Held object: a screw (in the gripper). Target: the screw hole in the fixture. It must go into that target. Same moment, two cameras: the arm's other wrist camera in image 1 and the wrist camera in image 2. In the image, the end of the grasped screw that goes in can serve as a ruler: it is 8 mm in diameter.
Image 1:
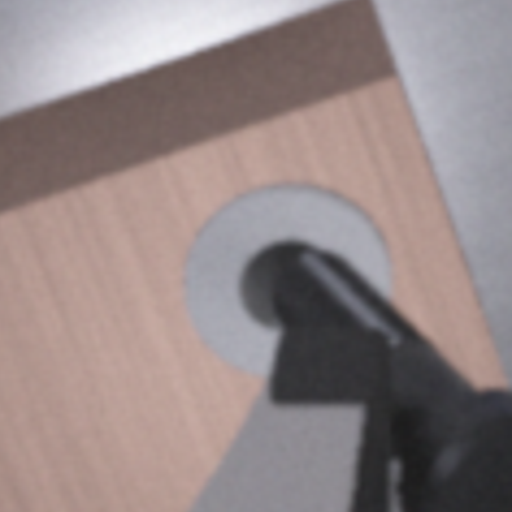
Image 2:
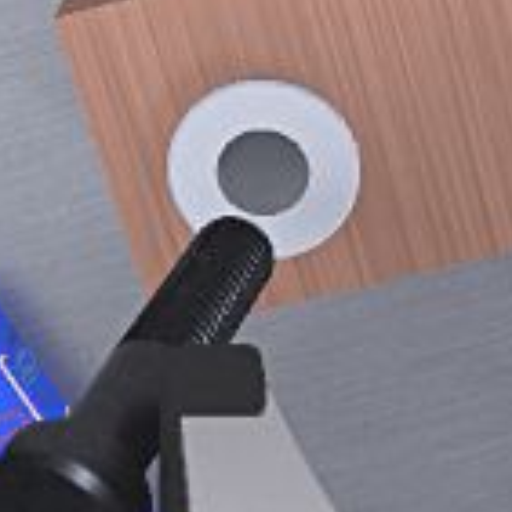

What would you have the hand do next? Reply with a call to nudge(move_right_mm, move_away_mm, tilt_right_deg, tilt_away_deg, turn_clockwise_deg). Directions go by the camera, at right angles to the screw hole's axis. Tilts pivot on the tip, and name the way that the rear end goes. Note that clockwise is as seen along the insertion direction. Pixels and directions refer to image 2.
nudge(1.4, -3.8, 13, -5, 0)
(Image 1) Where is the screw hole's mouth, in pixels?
[289, 286]
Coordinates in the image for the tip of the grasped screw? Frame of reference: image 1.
[314, 292]
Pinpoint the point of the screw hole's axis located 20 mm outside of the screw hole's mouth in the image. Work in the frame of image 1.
[299, 383]
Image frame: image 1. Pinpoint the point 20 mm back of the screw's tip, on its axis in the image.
[390, 375]
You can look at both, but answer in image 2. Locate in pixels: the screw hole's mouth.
[262, 173]
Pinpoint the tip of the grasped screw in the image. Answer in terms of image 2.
[236, 252]
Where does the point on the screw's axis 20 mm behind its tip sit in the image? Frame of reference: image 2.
[162, 361]
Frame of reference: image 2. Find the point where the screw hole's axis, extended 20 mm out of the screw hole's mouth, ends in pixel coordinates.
[249, 263]
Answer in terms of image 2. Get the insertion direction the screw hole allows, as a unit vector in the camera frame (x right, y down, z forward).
[0.14, -0.31, 0.94]
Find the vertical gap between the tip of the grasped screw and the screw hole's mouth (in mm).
10.3
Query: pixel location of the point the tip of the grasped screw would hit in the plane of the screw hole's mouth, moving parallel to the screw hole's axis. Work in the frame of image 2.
[243, 207]
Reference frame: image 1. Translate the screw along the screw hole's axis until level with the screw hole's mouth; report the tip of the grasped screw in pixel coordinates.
[308, 247]
